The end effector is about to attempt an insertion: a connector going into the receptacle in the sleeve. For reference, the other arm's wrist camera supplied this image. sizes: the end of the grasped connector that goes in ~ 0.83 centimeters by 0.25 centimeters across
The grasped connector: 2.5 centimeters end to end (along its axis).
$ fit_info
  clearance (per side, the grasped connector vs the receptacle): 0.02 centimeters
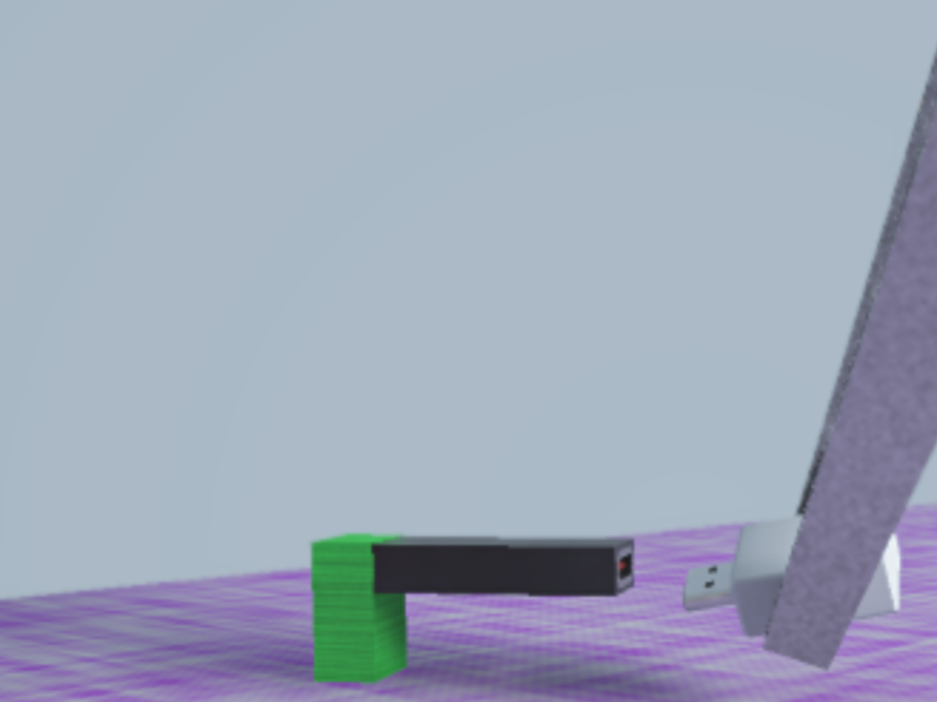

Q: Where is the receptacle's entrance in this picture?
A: x=624, y=566
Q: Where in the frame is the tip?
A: x=687, y=590
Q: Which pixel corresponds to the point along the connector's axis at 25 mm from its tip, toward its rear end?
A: x=889, y=556
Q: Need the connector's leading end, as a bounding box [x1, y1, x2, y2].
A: [681, 568, 693, 612]
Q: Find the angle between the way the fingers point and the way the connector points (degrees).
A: 59.4°
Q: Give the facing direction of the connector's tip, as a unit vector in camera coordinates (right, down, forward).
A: [-0.96, 0.17, 0.24]
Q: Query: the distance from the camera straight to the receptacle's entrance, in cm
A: 20.9 cm
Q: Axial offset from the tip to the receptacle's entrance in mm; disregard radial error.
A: 10.3 mm
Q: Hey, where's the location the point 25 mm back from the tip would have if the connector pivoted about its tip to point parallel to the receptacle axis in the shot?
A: x=893, y=593
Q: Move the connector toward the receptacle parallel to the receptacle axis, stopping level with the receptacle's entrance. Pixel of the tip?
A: x=605, y=589
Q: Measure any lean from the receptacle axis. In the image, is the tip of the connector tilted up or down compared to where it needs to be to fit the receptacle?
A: down
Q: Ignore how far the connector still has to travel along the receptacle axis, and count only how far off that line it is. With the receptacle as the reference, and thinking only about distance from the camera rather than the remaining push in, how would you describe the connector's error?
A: Closer to the camera than the target
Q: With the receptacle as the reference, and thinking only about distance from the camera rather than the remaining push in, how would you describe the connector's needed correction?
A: Further from the camera
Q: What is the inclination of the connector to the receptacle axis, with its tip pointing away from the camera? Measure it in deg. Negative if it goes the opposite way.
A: 4.4
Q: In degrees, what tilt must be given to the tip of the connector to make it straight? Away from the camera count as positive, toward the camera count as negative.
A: -4.4°
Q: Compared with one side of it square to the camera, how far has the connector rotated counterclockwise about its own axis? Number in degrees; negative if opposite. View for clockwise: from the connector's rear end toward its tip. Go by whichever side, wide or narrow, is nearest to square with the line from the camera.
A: 27.9
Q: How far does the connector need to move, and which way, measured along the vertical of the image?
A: 2.9 mm toward the top
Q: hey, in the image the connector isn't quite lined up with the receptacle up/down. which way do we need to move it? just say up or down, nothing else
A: up
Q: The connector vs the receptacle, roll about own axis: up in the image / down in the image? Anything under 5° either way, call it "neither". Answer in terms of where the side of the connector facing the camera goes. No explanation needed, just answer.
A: down
